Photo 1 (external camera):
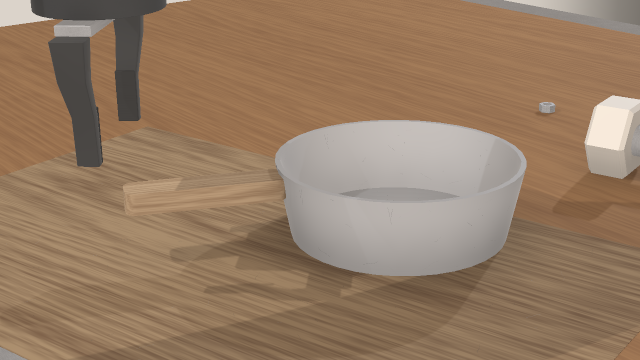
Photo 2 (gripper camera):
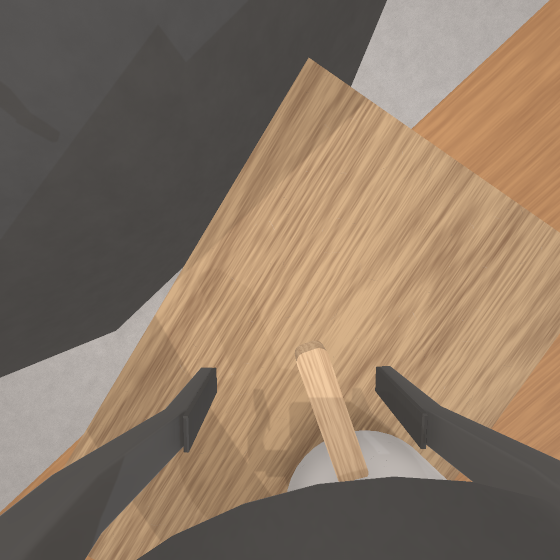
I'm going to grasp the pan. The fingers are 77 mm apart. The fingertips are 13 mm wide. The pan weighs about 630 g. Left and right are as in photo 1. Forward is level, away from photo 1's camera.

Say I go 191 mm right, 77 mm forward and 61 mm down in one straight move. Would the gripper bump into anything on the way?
Yes
